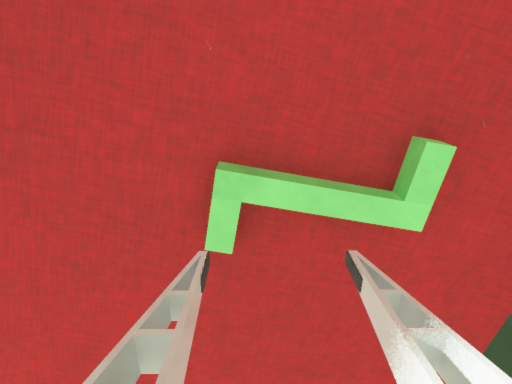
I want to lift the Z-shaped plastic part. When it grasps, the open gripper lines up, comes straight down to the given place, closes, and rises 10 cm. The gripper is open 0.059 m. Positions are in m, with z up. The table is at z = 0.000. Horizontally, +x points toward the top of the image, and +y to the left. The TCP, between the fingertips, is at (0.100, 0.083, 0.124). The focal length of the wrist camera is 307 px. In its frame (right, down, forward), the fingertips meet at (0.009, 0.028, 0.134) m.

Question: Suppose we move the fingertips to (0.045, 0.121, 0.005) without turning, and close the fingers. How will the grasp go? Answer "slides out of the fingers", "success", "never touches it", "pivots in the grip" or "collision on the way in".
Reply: success

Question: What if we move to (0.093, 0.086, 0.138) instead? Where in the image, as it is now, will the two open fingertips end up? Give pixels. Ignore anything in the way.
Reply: (198, 293) and (345, 292)

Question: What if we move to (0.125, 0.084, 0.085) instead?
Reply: (215, 175) and (327, 175)
